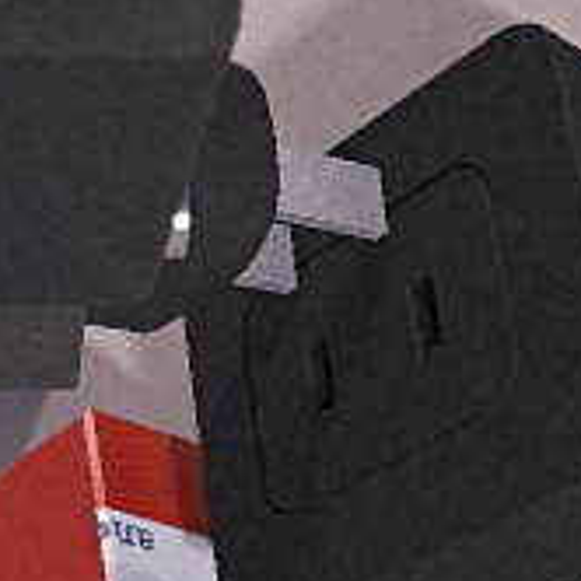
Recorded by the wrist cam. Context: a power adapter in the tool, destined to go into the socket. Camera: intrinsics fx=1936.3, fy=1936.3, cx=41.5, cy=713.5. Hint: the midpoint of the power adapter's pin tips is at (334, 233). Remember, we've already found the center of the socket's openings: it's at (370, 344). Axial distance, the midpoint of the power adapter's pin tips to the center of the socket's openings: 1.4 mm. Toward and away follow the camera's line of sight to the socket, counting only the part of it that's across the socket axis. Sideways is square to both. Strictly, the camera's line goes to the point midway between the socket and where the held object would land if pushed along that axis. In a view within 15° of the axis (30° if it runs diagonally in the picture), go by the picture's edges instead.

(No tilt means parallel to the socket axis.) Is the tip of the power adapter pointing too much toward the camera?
Yes
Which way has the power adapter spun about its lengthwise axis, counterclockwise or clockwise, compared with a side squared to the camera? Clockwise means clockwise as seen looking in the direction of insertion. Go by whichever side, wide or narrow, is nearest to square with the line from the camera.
counterclockwise
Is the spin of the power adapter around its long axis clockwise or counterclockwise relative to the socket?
clockwise
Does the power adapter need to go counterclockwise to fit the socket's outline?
Yes
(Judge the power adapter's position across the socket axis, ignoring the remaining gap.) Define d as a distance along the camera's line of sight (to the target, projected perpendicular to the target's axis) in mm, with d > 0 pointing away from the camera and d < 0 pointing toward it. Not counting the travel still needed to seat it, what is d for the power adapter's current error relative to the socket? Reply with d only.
9.0
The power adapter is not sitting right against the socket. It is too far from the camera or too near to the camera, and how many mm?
Too far from the camera, by 9.0 mm.
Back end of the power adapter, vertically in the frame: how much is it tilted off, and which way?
9.4°, down
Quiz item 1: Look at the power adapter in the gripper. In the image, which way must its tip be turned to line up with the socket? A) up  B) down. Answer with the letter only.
B
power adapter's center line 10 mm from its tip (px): (250, 216)
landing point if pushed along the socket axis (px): (344, 237)
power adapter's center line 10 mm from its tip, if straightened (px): (259, 199)
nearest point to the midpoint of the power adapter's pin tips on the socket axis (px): (360, 340)
